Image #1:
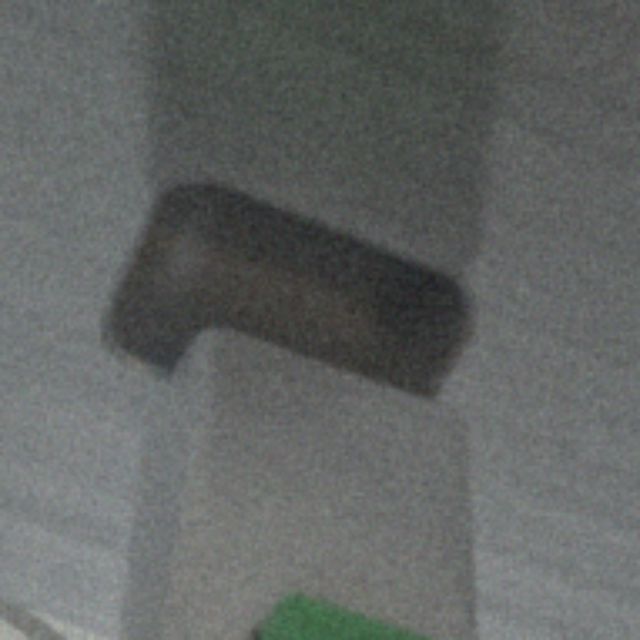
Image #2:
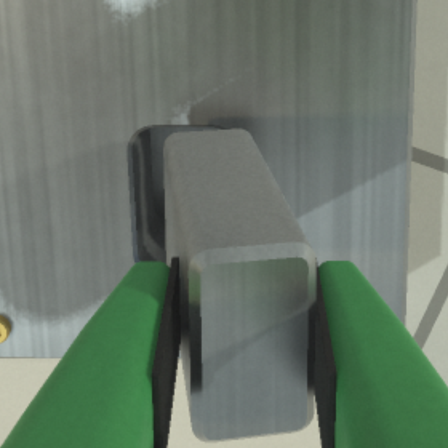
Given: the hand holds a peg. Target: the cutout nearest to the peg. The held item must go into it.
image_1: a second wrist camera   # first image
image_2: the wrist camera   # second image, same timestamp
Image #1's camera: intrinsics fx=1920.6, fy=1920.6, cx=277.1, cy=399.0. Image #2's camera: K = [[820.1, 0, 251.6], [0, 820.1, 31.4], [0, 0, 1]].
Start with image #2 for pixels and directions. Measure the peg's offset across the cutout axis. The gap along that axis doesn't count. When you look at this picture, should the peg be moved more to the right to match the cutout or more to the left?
left
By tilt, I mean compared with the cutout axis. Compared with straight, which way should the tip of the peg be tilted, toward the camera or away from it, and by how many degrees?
Toward the camera, 6°
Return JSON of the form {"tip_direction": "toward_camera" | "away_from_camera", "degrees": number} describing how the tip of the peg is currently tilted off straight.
{"tip_direction": "away_from_camera", "degrees": 6}
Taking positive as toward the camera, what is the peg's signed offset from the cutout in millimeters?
+4 mm
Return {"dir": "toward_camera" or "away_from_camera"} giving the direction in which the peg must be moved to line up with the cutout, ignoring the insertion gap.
{"dir": "away_from_camera"}
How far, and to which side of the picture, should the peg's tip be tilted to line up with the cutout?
11° to the right
